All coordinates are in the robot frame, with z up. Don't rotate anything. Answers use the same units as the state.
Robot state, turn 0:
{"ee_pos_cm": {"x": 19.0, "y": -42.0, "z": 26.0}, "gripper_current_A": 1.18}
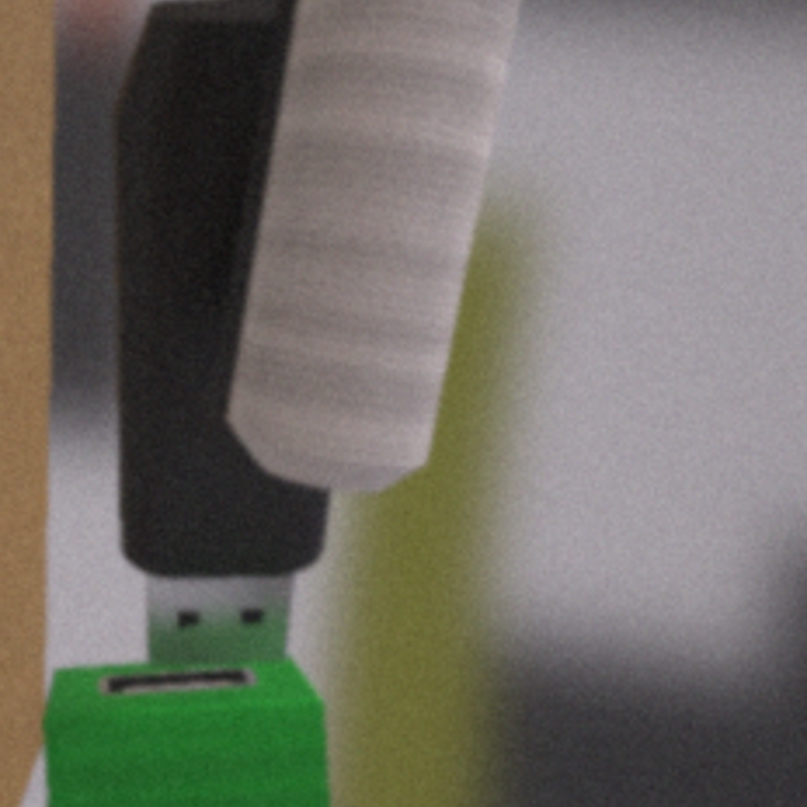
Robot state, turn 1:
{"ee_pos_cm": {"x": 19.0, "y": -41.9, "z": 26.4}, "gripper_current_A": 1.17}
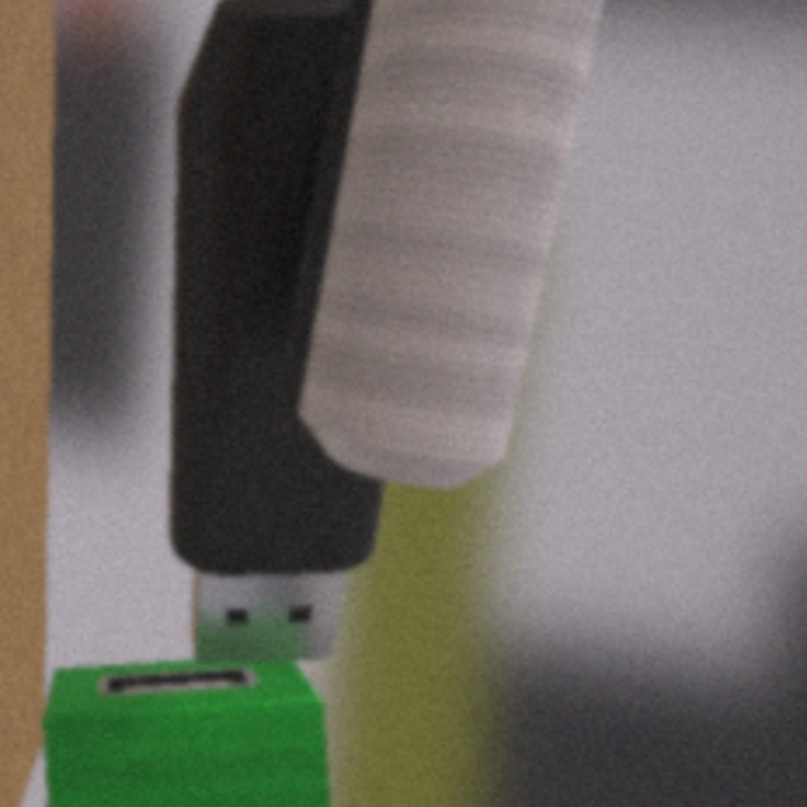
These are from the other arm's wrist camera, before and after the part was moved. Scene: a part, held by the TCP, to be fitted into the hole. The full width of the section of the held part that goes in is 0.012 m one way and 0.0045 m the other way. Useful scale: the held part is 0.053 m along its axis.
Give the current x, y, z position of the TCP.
{"x": 19.0, "y": -41.9, "z": 26.4}
